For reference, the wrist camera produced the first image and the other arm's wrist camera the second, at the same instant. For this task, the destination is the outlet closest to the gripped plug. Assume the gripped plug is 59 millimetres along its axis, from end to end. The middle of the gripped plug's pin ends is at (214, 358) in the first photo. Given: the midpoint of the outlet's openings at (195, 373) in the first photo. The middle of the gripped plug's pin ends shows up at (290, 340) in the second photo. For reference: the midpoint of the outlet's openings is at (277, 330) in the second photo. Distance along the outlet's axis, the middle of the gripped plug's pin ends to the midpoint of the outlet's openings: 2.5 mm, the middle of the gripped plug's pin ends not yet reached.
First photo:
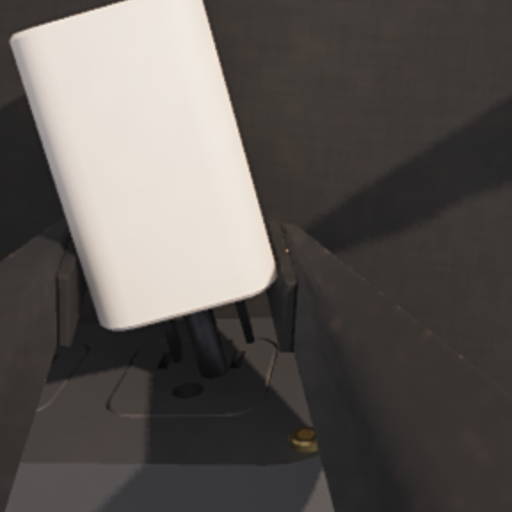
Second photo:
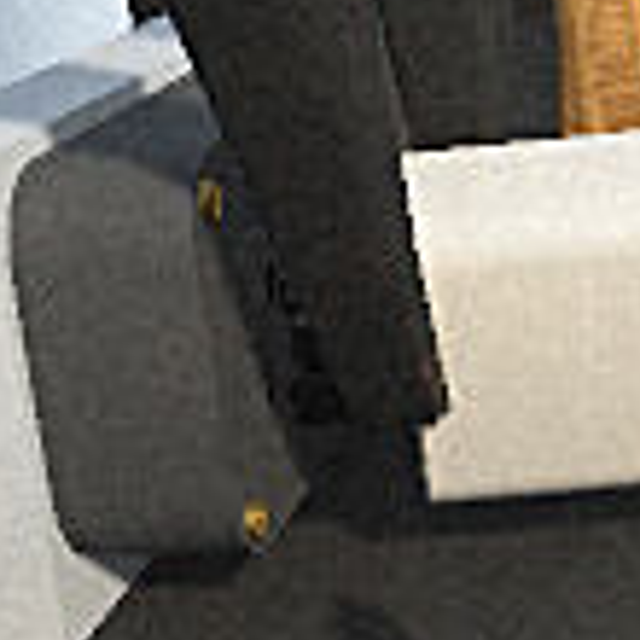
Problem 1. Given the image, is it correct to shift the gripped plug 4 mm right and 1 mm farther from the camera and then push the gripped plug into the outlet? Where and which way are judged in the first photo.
No. That move goes the wrong way. Swing the gripped plug's tail end 9° right and 3° closer to the camera, pivoting on its tip. Turn it 12° clockwise, as seen from its tail end. Move the gripped plug 4 mm left and 1 mm farther from the camera. Then slide it straight in.
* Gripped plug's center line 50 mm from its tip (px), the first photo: (128, 67)
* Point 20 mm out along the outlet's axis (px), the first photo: (180, 260)
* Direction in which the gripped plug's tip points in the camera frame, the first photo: [0.27, 0.94, 0.18]
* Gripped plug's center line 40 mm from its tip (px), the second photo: (618, 310)
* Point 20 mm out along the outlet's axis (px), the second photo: (435, 322)
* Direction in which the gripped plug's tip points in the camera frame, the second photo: [-0.99, 0.10, 0.13]
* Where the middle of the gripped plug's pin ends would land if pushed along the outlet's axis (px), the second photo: (270, 341)
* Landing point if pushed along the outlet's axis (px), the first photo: (216, 372)

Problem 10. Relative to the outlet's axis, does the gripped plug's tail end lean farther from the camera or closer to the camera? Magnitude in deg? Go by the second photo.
Farther, 9°

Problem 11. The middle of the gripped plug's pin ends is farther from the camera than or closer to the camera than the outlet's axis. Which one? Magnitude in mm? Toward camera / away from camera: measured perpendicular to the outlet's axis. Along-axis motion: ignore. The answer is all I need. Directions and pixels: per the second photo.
Closer, 3 mm
